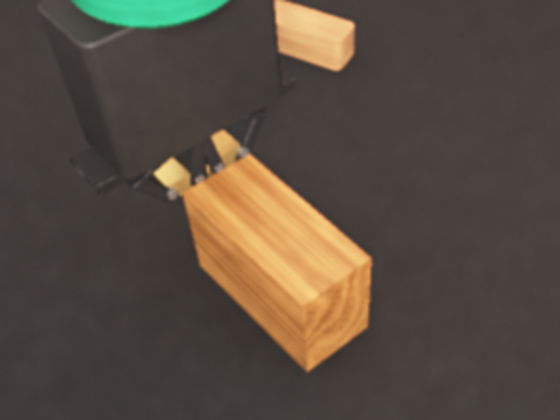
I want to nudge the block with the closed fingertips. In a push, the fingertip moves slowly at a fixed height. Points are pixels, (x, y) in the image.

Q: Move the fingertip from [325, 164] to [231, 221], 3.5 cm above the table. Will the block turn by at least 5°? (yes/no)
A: yes

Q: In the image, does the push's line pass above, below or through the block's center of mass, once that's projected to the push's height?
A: Above it

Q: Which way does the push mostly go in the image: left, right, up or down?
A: left
